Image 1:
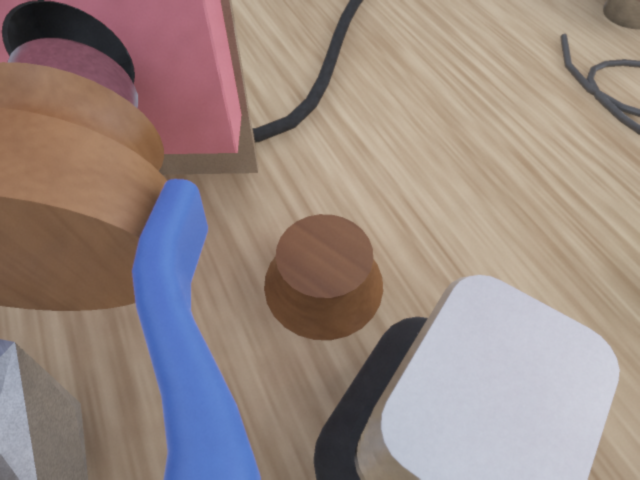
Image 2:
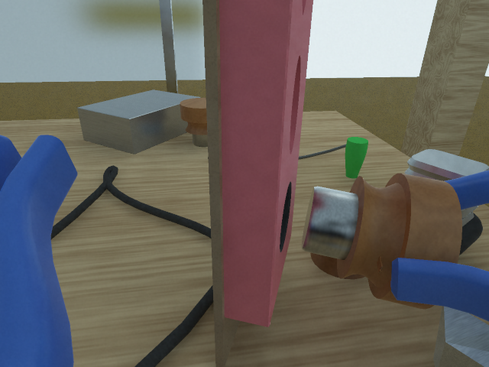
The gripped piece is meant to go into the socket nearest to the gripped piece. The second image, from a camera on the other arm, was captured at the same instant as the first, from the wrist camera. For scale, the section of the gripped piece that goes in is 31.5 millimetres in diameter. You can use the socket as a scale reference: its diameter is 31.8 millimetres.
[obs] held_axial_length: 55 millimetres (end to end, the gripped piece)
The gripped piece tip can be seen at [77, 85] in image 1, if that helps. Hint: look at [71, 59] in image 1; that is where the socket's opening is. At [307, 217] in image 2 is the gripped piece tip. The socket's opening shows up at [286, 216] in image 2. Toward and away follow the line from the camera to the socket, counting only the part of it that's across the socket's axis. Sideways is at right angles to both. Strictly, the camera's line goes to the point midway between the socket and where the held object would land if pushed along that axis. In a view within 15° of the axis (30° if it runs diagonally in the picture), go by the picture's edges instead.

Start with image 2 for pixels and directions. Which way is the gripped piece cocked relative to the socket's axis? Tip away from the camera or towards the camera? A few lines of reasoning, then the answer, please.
Tip at [307, 217]
50 mm back along its center line: [416, 240]
If it were straight, that would be at [420, 234]
The difference has a component of 2.8 px away from the camera
At about 0.67 px/mm, that's 2.8 / 0.67 = 4.2 mm
Its back end leans asin(4.2 / 50) = 5° that way, so its tip points towards the camera
So: towards
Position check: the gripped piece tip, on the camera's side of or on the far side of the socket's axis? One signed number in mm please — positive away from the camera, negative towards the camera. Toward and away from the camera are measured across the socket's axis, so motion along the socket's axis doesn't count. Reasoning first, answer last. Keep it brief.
Image 2: tip at [307, 217], socket at [286, 216]
Image 1: tip at [77, 85], socket at [71, 59]
Let g be the gap along the axis, d the offset away from image 2's camera, and s the offset downward in image 2
s ≈ -1.0 mm
In image 2 it looks 10.3 mm out along the axis: 1.0 g + 0.09 d = 10.3
In image 1 it looks 3.6 mm across the axis (right is positive): 0.99 d + 0.15 s = 3.6
Solving: g = 10.0 mm, d = 3.8 mm
So: +3.8
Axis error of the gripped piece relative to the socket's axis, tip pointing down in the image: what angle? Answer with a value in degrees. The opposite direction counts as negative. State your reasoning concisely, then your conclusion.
Tip at [307, 217]
50 mm back along its center line: [416, 240]
If it were straight, that would be at [420, 234]
The difference has a component of 6.8 px down in the image
At about 2.22 px/mm, that's 6.8 / 2.22 = 3.1 mm
Its back end leans asin(3.1 / 50) = 4° that way, so its tip points up in the image
So: -4
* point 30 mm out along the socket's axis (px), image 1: [37, 133]
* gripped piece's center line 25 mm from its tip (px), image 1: [58, 157]
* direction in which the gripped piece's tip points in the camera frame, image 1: [-0.07, -0.88, 0.47]
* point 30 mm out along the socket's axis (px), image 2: [351, 226]
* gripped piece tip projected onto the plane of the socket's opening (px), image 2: [286, 214]
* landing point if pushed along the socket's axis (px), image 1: [86, 62]
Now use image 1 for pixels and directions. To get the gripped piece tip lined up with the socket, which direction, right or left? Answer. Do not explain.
left
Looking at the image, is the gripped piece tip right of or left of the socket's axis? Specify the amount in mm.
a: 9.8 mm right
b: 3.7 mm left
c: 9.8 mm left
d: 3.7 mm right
d
